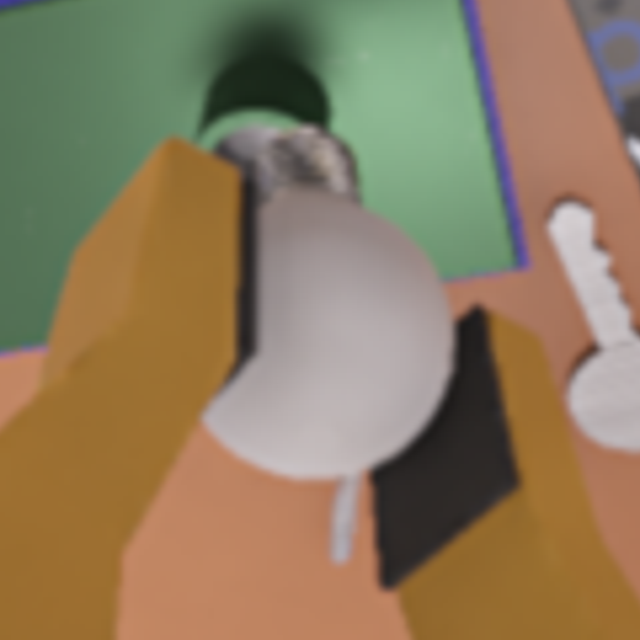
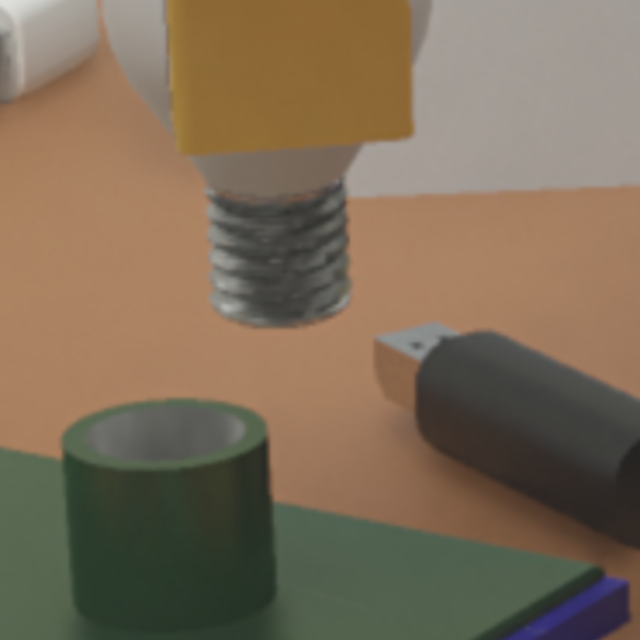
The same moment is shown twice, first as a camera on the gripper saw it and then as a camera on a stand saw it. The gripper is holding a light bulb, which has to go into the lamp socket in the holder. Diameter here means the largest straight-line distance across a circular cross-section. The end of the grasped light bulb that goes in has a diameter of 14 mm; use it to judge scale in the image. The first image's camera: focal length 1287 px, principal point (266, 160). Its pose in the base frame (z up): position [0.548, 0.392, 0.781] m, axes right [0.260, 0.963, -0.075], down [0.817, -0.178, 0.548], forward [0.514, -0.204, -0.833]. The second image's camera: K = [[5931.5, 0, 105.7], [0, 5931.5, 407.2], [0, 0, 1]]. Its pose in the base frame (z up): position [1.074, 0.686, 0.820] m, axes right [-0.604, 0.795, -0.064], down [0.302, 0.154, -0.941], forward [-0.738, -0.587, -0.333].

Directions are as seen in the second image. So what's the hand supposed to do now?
Swing the light bulb's back end 5 degrees further from the camera, pivoting on its leading end. Move the light bulb 0.012 m to the left. Then slide it straight in.
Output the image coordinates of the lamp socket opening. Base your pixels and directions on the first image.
(259, 171)
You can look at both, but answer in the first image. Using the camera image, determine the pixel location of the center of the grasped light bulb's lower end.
(306, 167)
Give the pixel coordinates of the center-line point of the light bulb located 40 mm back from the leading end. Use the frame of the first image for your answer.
(315, 386)
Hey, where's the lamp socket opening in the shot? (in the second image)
(164, 433)
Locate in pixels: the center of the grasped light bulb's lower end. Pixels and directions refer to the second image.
(281, 302)
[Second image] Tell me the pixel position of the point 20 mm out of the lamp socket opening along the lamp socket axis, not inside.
(152, 237)
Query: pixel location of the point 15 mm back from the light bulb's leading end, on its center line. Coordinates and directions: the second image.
(274, 158)
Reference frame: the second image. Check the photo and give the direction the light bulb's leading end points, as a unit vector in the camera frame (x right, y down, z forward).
[0.06, 0.91, 0.42]
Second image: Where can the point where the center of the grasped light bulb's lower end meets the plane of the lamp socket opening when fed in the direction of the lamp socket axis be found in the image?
(288, 425)
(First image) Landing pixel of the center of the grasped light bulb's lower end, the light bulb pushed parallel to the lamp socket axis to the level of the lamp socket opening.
(311, 117)
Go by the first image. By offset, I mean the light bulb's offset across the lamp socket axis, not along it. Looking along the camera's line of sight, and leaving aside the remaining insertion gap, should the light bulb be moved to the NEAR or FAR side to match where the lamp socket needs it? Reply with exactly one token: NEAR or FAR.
FAR
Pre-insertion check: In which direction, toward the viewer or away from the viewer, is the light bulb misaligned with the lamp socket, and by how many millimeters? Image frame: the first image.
Toward the viewer, 10 mm
